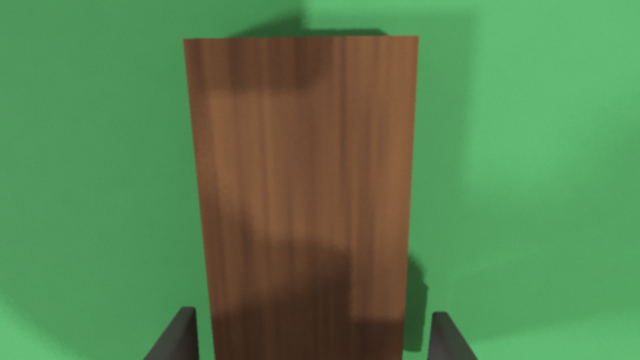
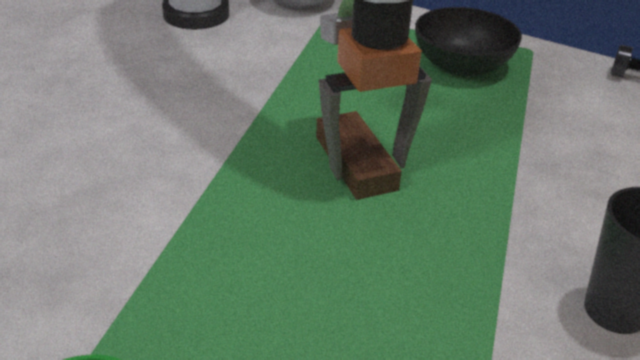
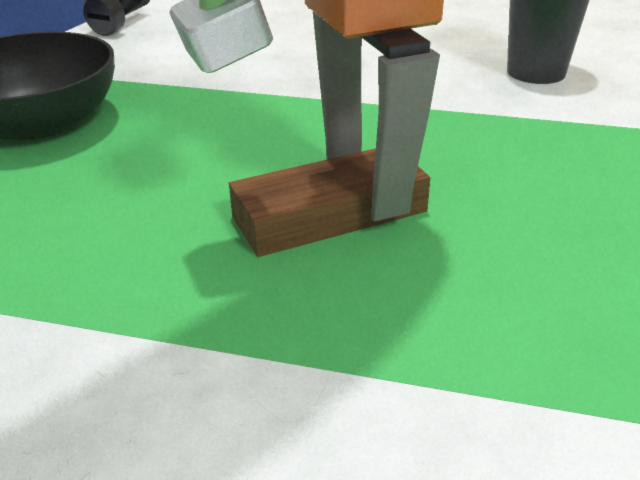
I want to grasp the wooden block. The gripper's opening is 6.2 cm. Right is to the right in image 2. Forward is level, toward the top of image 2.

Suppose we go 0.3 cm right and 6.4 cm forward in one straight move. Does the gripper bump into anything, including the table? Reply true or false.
true
